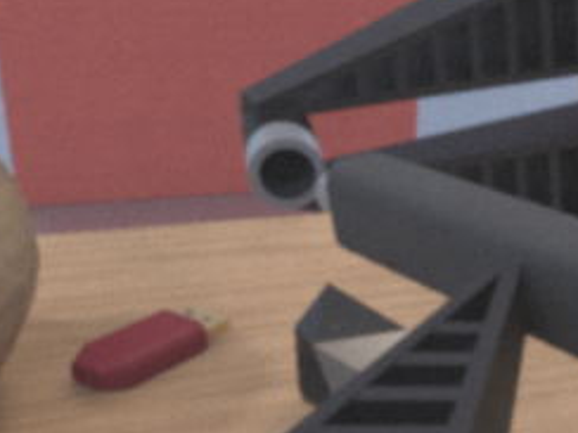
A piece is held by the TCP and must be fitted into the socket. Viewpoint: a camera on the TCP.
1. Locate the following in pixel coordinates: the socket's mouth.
(287, 174)

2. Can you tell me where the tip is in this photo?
(338, 191)

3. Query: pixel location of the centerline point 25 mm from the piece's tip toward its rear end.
(435, 230)

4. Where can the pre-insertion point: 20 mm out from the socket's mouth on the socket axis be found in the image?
(298, 221)

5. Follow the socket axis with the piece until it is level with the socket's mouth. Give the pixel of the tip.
(331, 172)

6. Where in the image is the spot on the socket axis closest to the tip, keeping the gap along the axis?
(292, 193)

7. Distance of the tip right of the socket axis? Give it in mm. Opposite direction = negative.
6

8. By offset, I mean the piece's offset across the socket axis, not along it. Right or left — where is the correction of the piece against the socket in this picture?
Left

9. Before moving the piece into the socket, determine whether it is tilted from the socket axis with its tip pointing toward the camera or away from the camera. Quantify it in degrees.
1.2° away

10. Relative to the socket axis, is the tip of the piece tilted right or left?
Left

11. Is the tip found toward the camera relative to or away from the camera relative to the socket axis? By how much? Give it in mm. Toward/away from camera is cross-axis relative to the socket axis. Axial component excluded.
1 mm away

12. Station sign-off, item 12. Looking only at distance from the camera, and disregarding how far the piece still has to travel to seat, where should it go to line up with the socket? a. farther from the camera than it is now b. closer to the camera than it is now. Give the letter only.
b

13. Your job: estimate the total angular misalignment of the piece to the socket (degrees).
22.0
